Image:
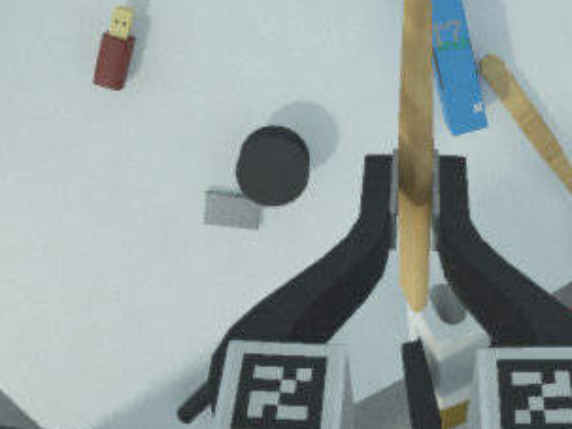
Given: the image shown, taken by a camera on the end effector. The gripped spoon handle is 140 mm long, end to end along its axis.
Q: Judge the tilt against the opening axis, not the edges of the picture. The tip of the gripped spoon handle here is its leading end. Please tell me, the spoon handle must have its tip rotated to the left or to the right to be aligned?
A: To the right.
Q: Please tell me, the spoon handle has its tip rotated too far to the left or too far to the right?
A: Too far to the left.
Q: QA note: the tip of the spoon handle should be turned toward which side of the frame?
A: Right
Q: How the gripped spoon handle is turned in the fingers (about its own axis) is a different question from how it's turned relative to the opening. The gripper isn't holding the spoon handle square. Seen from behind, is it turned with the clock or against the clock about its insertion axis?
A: It's turned against the clock.
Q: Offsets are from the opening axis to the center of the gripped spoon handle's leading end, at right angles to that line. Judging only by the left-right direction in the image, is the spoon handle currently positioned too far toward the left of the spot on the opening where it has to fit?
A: Yes
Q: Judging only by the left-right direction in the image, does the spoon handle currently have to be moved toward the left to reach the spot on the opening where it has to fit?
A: No
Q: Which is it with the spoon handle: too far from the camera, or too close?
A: Too close to the camera, 10.9 mm.
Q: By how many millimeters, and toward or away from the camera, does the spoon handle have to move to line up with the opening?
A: 10.9 mm away from the camera.
